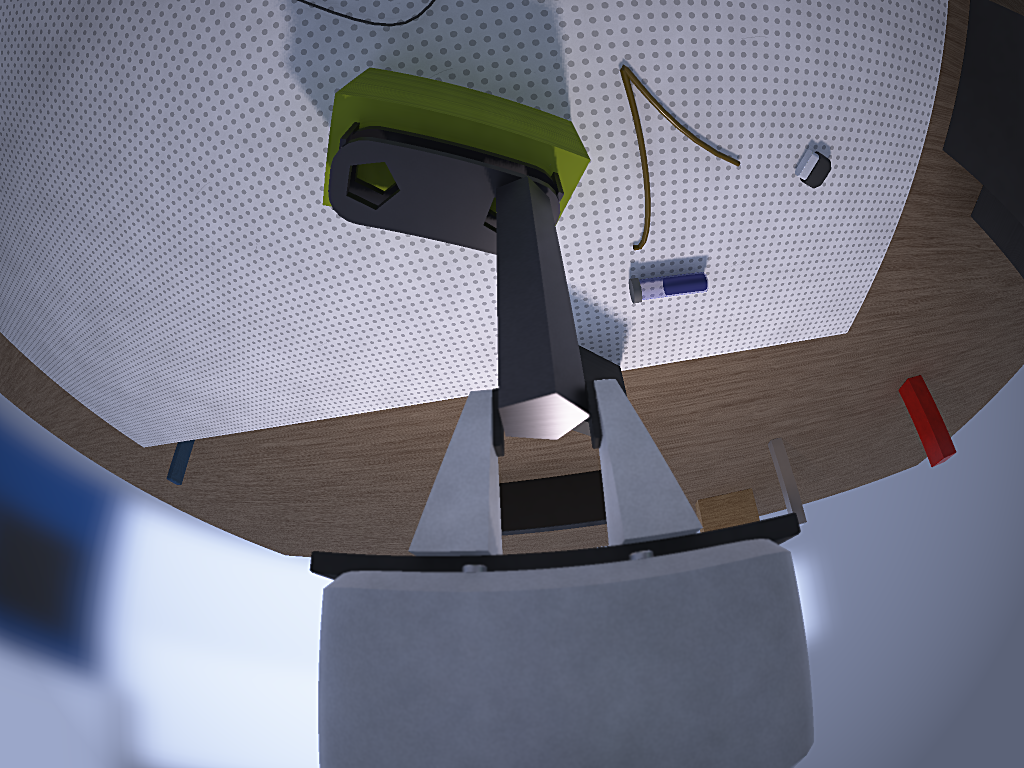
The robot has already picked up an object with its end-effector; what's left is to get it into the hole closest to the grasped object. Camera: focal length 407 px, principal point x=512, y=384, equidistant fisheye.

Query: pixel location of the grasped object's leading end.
x=521, y=200

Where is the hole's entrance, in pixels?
x=511, y=217

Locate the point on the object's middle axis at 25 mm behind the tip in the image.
x=523, y=226

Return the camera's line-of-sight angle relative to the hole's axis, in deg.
31.8

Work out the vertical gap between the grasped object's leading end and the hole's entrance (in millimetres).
2.0

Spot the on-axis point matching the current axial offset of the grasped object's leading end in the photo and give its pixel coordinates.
x=511, y=219

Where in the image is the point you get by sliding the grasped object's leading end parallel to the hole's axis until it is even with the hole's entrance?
x=520, y=198

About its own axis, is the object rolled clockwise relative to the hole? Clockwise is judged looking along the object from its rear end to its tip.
no

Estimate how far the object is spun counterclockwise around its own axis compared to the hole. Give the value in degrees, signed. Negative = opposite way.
25.9

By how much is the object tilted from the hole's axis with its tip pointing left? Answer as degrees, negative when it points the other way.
0.0

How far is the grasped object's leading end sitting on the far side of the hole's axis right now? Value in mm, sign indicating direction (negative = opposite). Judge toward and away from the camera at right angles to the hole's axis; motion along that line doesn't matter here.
-11.3

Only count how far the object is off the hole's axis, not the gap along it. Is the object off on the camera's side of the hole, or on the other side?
the camera's side

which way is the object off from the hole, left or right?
right

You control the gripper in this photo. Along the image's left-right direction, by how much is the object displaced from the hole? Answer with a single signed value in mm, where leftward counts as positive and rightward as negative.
-5.8 mm
